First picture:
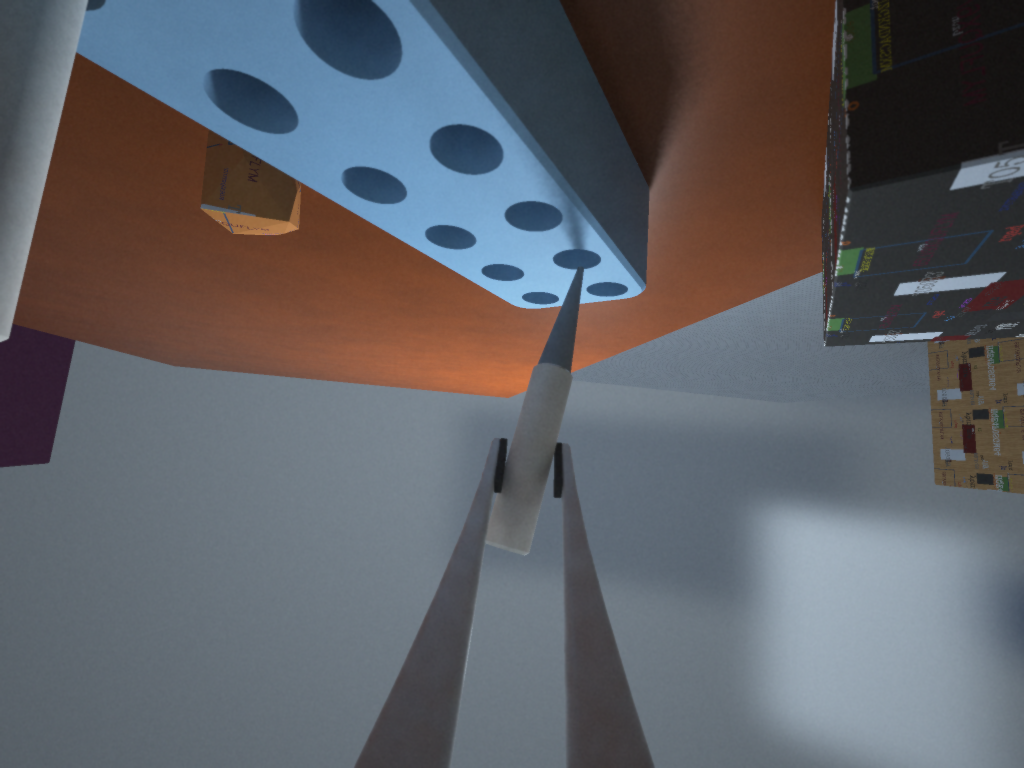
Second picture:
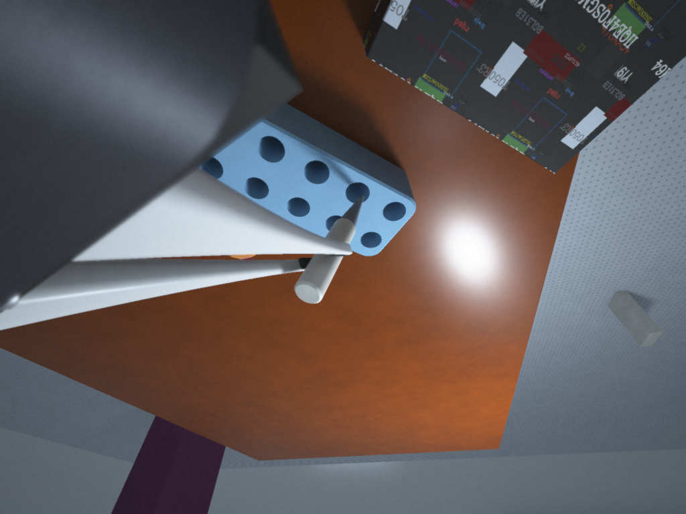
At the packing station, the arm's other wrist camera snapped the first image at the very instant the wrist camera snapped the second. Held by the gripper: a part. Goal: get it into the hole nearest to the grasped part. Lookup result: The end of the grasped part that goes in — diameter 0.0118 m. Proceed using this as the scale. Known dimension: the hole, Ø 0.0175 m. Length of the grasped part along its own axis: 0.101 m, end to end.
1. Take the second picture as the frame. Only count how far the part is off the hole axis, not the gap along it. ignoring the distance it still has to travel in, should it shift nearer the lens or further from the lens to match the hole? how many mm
nearer the lens, 2.1 mm

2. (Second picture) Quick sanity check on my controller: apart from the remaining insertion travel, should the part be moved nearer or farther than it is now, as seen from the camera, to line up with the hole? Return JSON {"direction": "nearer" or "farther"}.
{"direction": "nearer"}
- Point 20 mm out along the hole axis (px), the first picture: (573, 313)
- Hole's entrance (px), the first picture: (576, 259)
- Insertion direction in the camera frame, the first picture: [0.08, -0.99, 0.13]
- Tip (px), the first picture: (581, 268)
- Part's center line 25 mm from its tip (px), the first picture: (565, 326)
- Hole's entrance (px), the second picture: (357, 193)
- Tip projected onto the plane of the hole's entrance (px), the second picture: (362, 195)
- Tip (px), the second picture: (362, 196)
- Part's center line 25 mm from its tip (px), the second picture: (352, 213)
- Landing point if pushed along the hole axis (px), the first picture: (581, 264)
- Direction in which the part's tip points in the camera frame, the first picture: [0.27, -0.90, 0.33]
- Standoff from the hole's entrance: 0.0017 m

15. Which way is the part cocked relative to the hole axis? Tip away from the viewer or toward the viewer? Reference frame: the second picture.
Away

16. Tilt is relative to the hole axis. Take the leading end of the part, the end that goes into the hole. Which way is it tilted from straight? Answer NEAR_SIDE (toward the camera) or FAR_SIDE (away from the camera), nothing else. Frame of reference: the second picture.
FAR_SIDE
